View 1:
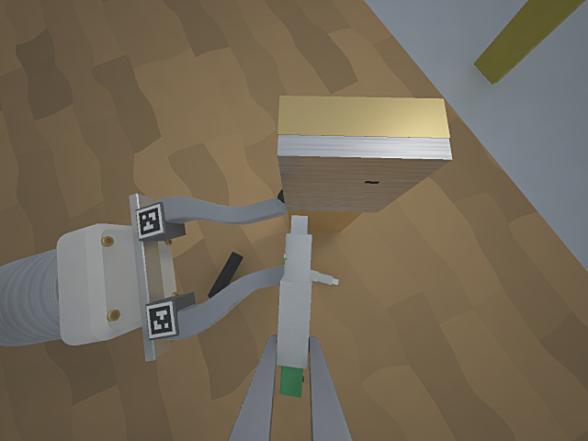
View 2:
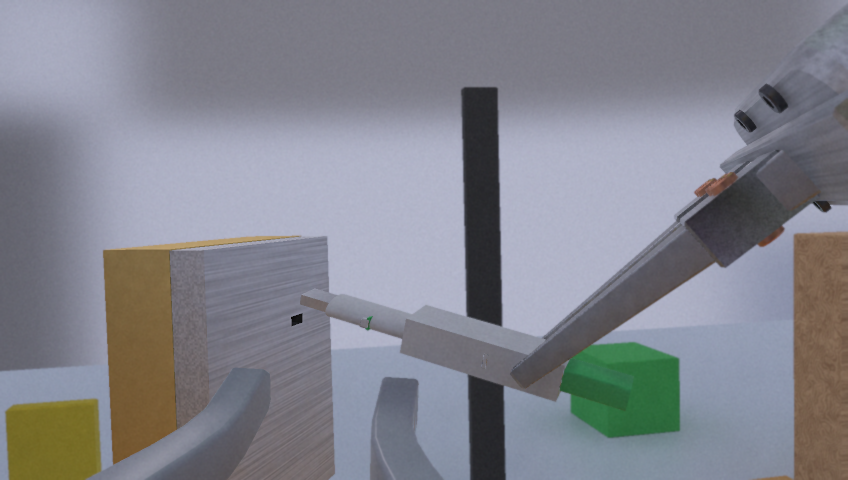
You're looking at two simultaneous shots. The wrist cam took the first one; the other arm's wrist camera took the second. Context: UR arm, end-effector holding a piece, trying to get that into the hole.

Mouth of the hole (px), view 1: [371, 182]
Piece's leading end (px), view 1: [299, 215]
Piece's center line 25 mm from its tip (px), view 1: [296, 280]
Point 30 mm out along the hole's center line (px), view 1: [376, 248]
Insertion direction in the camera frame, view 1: [0.03, -0.97, 0.23]
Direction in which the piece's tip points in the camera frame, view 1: [0.05, -1.00, -0.02]
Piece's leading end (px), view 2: [307, 296]
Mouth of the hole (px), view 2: [297, 319]
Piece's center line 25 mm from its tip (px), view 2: [414, 328]
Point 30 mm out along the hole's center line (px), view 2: [404, 322]
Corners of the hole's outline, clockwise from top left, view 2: [291, 316], [302, 313], [302, 322], [291, 326]
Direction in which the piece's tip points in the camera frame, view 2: [-0.92, -0.24, 0.30]
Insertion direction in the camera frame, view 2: [-0.96, 0.01, 0.29]
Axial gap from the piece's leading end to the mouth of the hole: 19.3 mm
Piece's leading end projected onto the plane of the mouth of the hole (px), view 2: [228, 295]
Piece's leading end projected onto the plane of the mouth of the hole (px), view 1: [300, 169]
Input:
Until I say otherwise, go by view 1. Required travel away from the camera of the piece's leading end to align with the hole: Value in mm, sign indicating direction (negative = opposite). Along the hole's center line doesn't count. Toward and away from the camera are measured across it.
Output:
17.0
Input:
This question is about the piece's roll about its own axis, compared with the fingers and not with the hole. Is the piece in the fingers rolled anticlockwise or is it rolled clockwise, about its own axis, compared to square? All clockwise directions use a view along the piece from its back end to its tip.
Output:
Anticlockwise
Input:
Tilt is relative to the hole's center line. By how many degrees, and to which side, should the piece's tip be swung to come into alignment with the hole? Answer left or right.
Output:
4 degrees, left
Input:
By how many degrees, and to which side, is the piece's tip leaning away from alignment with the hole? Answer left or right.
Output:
4 degrees, right
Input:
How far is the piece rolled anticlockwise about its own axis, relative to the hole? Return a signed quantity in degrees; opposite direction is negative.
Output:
6
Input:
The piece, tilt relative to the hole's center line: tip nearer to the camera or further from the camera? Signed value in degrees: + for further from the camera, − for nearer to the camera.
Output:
-14
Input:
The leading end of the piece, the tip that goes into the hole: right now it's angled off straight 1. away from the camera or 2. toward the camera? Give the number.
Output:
2
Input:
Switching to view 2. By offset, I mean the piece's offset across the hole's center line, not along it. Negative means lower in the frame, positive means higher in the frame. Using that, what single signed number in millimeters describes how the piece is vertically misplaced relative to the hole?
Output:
+5.6 mm
